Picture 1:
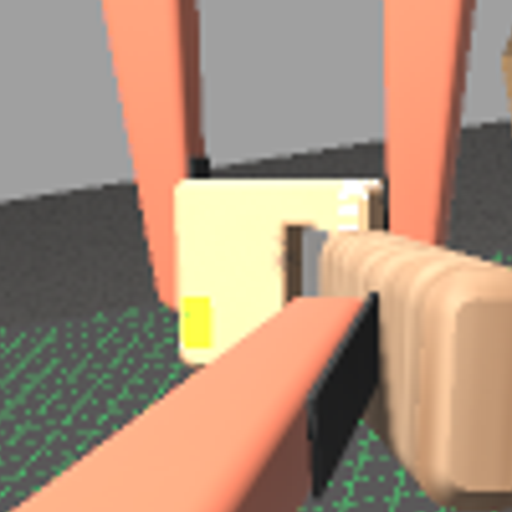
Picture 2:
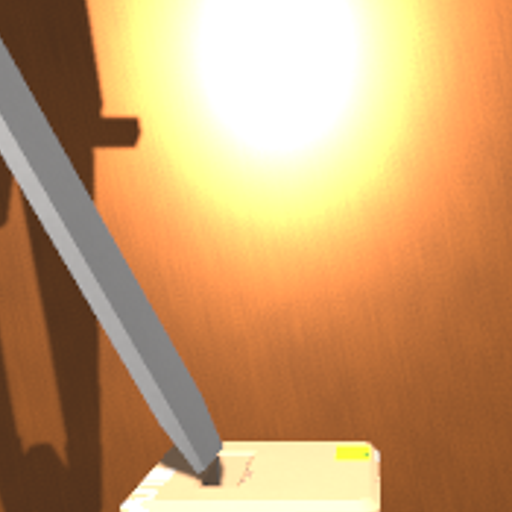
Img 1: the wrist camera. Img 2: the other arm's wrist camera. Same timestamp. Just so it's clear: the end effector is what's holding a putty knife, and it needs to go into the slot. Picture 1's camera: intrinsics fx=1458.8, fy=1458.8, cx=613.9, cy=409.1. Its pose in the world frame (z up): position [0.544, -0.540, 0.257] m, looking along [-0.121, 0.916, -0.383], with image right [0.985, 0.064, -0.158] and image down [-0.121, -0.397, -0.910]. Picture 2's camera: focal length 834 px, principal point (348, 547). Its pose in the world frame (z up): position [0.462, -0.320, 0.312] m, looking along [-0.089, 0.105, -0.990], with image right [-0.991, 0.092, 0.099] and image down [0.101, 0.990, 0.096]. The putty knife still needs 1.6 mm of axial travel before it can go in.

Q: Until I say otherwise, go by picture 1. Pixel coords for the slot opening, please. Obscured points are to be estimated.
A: (298, 278)

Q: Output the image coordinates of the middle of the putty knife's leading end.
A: (305, 269)

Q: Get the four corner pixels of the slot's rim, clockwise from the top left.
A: (282, 226), (312, 226), (314, 329), (284, 328)

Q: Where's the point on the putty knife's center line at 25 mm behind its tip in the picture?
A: (323, 281)

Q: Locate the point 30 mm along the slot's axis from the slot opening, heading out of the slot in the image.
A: (220, 288)

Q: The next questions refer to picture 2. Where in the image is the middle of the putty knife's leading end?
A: (211, 459)

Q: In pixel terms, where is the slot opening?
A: (226, 467)

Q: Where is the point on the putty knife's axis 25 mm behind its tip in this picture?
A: (113, 290)

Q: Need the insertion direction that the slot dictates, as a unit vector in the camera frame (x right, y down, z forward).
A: [0.01, 0.93, 0.37]

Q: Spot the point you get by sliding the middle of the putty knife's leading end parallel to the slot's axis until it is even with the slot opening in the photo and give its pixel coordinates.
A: (211, 470)

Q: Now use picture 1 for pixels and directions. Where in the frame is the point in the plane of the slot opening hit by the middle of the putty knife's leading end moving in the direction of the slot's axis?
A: (309, 268)

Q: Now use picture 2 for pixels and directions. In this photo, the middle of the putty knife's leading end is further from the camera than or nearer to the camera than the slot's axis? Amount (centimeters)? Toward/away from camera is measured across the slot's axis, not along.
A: 0.12 cm nearer

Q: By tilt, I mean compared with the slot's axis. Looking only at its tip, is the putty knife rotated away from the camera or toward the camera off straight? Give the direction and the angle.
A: Toward the camera, 7°

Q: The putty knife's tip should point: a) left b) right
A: a

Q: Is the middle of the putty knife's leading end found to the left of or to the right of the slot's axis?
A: Left

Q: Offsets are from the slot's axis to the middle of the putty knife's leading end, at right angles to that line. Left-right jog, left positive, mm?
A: -2.0 mm

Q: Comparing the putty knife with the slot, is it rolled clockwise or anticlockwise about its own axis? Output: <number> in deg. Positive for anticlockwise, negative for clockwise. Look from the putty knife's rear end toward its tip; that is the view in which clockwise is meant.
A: -3
